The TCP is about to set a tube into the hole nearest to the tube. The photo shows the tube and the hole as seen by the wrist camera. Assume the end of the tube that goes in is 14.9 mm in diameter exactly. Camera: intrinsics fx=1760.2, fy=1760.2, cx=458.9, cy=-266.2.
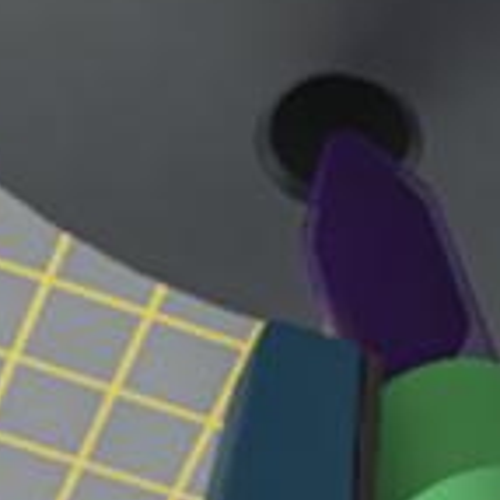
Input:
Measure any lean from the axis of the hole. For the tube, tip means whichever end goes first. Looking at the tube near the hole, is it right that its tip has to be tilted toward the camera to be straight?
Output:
No
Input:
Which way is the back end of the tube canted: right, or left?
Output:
It's canted right.
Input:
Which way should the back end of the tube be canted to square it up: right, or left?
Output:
It should be canted left.
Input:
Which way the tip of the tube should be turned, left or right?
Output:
It should be turned to the right.
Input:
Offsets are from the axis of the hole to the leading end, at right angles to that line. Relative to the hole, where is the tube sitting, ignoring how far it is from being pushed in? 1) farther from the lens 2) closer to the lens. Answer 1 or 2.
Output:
2
